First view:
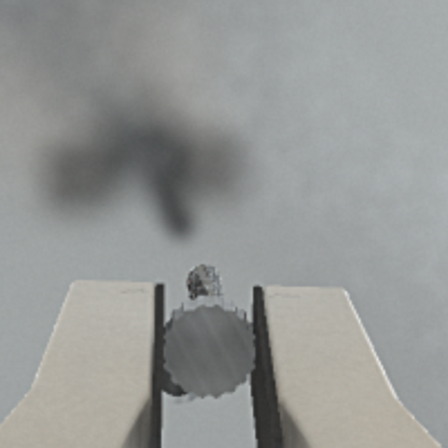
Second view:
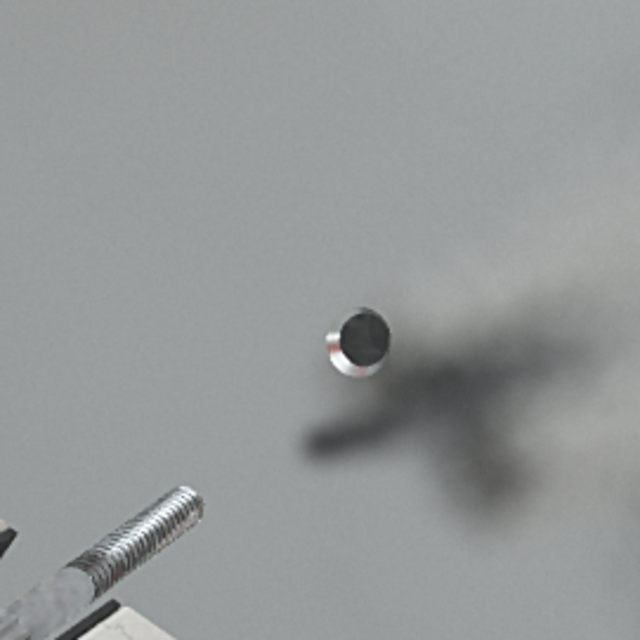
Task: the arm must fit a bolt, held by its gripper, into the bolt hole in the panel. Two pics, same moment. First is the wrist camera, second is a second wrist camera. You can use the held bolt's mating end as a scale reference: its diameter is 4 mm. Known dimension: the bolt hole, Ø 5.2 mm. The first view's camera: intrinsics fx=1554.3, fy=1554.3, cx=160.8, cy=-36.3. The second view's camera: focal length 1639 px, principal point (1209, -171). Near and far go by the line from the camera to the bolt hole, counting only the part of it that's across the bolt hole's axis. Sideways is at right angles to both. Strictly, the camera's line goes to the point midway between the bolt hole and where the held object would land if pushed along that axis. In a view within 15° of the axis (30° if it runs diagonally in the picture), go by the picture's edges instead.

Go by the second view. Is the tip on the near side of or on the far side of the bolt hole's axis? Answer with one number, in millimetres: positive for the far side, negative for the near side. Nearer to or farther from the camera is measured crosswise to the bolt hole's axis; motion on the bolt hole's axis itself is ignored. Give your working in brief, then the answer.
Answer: The second view: tip at (185, 505), bolt hole at (359, 341)
The first view: tip at (203, 279), bolt hole at (179, 379)
Let g be the gap along the axis, d the offset away from the second view's camera, and s the offset downward in the second view
s ≈ 7.8 mm
In the second view it looks 17.1 mm out along the axis: 0.58 g + 0.81 d - 0.03 s = 17.1
In the first view it looks -9.8 mm out along the axis: 0.44 g - 0.58 d - 0.69 s = -9.8
Solving: g = 9.3 mm, d = 14.7 mm
So: 14.7
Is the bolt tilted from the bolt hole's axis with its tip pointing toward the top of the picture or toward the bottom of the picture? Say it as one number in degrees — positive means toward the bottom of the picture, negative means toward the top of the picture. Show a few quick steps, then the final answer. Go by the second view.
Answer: Tip at (185, 505)
20 mm back along its center line: (15, 630)
If it were straight, that would be at (2, 590)
The difference has a component of 42.4 px toward the bottom of the picture
At about 12.61 px/mm, that's 42.4 / 12.61 = 3.4 mm
Its rear end leans asin(3.4 / 20) = 10° that way, so its tip points toward the top of the picture
So: -10
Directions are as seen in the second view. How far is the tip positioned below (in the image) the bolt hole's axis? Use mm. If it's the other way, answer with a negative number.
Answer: 7.8
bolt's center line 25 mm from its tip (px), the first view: (208, 345)
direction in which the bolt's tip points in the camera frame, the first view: [0.01, -0.06, 1.00]
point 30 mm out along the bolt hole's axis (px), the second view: (122, 433)
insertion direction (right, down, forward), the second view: [0.12, 0.07, 0.99]
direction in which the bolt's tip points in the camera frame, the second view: [0.07, -0.09, 0.99]
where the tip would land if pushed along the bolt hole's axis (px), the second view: (255, 473)
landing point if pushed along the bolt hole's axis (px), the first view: (192, 252)
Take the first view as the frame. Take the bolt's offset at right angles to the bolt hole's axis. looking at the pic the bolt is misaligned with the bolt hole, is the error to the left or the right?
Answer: to the right
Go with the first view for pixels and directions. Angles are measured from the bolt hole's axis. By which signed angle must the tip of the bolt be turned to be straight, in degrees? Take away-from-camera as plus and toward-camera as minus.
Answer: -8°
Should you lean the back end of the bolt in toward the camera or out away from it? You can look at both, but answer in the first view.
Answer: away
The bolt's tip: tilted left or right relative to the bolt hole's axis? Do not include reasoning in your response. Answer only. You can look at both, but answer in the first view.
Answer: right
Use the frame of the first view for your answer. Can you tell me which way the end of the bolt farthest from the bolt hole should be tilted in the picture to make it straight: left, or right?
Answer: Right
